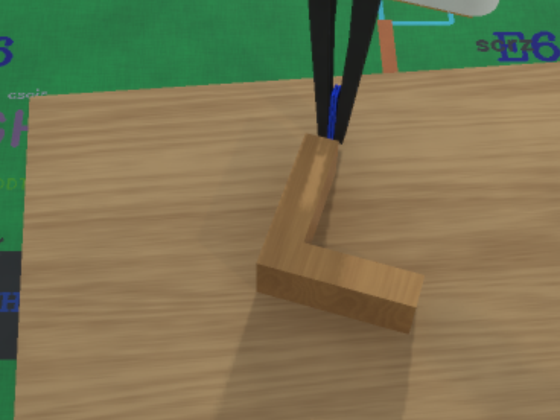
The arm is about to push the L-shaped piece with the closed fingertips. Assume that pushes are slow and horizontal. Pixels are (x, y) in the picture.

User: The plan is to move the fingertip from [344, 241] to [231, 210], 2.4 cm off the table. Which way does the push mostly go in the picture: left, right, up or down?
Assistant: left

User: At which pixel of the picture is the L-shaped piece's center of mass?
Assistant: [322, 245]

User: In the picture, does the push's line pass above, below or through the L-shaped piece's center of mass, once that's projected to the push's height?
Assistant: Through it

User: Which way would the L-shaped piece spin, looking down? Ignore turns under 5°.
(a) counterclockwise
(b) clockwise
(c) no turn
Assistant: c
